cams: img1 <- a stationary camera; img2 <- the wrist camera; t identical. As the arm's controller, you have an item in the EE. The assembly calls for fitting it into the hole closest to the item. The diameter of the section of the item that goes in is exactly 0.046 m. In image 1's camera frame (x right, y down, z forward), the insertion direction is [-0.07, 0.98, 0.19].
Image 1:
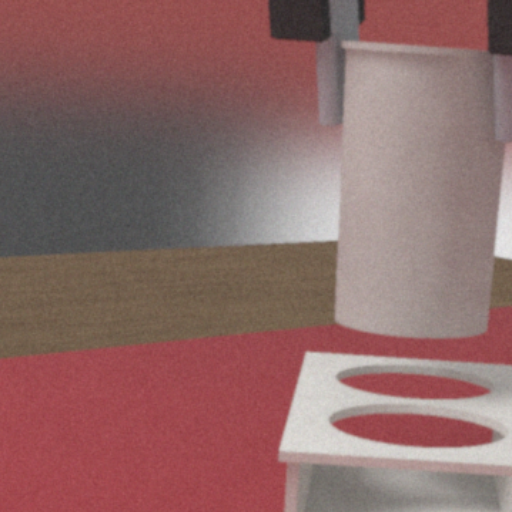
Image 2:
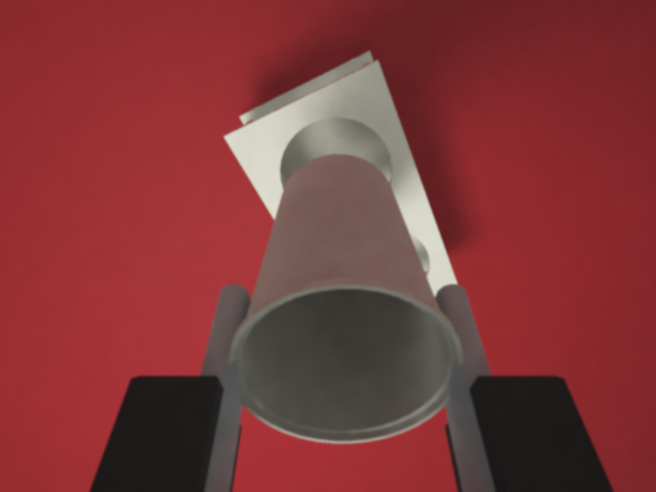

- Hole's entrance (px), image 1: (415,381)
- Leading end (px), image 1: (411,323)
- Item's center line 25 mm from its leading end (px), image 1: (416,241)
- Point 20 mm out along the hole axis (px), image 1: (419,317)
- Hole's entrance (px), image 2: (336,175)
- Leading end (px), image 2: (337,209)
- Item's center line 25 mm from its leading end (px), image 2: (338,241)
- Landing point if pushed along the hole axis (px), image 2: (336,189)
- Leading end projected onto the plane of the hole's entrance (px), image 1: (406,385)
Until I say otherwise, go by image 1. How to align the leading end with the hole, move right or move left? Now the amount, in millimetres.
2.5 mm right
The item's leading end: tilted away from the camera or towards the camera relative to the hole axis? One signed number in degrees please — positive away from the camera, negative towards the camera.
0
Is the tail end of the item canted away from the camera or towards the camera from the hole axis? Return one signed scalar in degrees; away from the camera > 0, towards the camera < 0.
0
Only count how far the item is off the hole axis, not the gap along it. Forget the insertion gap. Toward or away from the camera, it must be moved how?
Away from the camera
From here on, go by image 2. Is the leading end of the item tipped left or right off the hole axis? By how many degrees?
0°
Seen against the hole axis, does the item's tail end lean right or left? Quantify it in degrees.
0°
